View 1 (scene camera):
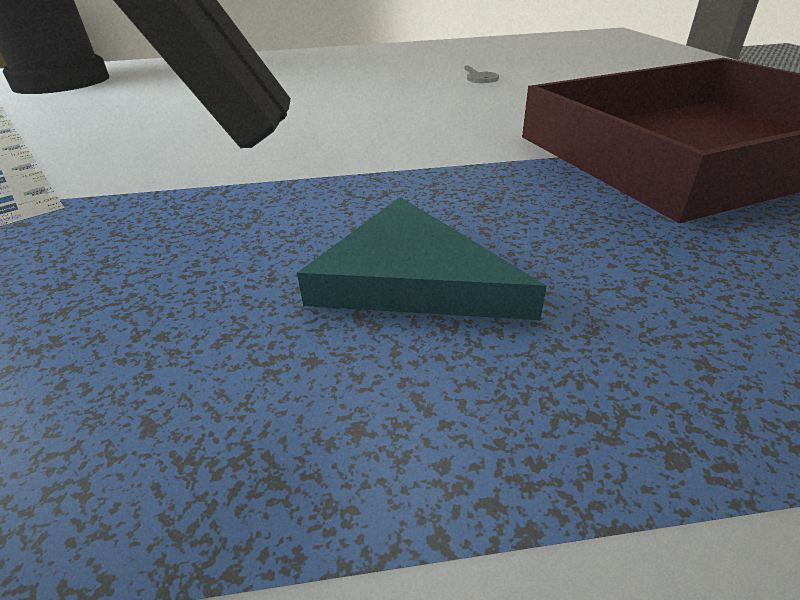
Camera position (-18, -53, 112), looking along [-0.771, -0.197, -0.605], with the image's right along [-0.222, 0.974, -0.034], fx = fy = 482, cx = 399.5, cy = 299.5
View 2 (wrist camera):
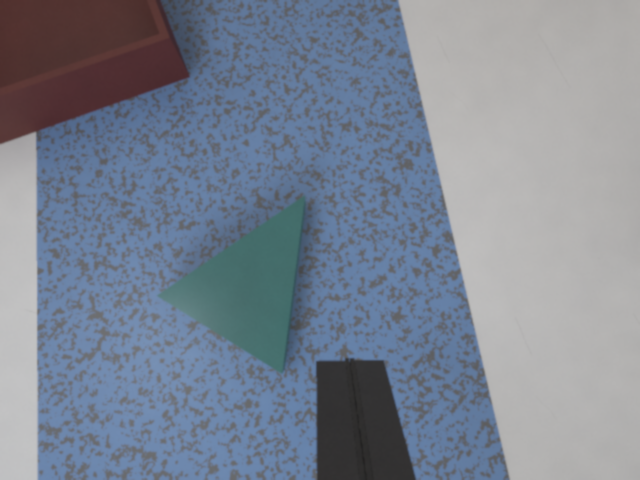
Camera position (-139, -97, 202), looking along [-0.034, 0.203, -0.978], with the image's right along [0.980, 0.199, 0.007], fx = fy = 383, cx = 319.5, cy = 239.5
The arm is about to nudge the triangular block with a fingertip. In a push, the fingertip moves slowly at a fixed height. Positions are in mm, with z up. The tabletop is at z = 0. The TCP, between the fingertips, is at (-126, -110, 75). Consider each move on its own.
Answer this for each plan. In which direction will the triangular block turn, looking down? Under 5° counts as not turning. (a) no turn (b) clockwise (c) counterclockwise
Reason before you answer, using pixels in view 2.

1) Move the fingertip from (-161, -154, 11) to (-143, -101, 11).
Center of mass: (251, 286)
Path: (245, 434) to (307, 326)
Looking along the push, its line passes 35 mm right of the center of mass.
Pushing on the right turns it counterclockwise.
Answer: c

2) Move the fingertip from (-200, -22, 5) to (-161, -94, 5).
Center of mass: (251, 286)
Path: (236, 160) to (276, 304)
Looking along the push, its line passes 10 mm left of the center of mass.
Pushing on the left turns it clockwise.
Answer: b

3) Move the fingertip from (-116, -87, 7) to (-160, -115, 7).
Center of mass: (251, 286)
Path: (365, 309) to (267, 348)
Looking along the push, its line passes 31 mm left of the center of mass.
Pushing on the left turns it clockwise.
Answer: b

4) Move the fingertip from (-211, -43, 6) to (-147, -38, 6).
Center of mass: (251, 286)
Path: (206, 192) to (325, 205)
Looking along the push, its line passes 47 mm left of the center of mass.
Pushing on the left turns it clockwise.
Answer: b

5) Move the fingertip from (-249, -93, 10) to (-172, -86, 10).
Center of mass: (251, 286)
Path: (104, 267) to (256, 285)
Looking along the push, its line passes 1 mm left of the center of mass.
The fingertip meets that side 48° from head-on, so it slides along it, and the force ends up right of the center of mass.
That turns it counterclockwise.
Answer: c

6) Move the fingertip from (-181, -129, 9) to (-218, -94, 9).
Center of mass: (251, 286)
Path: (217, 367) to (163, 282)
Looking along the push, its line passes 35 mm left of the center of mass.
Pushing on the left turns it clockwise.
Answer: b
